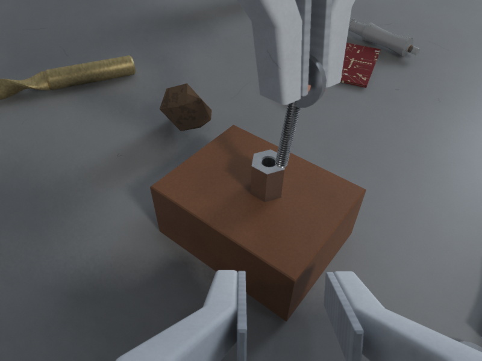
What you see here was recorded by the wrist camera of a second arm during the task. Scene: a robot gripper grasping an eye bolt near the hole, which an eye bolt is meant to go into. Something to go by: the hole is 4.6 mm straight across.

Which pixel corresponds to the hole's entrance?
(268, 161)

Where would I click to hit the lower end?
(281, 164)

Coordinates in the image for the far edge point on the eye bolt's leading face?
(281, 160)

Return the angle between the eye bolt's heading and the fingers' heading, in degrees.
11

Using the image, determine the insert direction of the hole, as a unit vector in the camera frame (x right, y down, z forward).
[-0.01, 0.71, 0.71]

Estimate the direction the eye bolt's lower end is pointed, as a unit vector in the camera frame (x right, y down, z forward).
[-0.11, 0.75, 0.65]

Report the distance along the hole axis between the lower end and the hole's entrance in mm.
2.3 mm

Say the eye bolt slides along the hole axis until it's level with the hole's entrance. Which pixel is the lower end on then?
(280, 169)

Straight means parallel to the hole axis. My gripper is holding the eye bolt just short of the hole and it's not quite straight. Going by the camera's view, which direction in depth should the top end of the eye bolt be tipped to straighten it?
Toward the camera

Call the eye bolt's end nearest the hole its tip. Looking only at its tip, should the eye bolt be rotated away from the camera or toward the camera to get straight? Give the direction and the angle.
Away from the camera, 5°

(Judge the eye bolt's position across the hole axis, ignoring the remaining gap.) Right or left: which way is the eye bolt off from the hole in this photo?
It's off to the right.

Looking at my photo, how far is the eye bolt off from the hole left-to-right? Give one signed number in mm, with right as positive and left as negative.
+4.0 mm

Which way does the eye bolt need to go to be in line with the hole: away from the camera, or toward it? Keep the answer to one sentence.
It needs to go away from the camera.

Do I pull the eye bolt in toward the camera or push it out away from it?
Push it out away from the camera, 3.3 mm.
